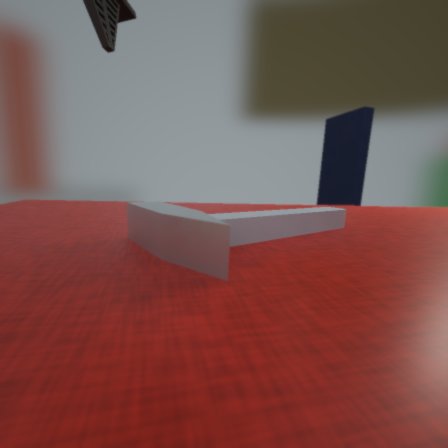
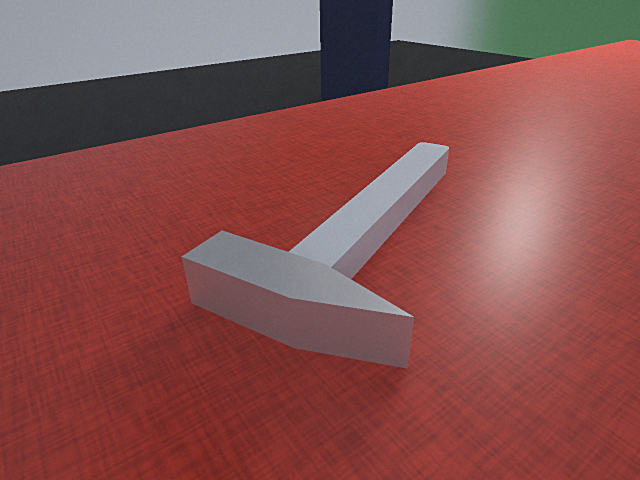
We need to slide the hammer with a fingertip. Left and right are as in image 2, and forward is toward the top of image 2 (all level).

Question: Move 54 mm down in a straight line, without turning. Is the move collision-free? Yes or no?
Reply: Yes
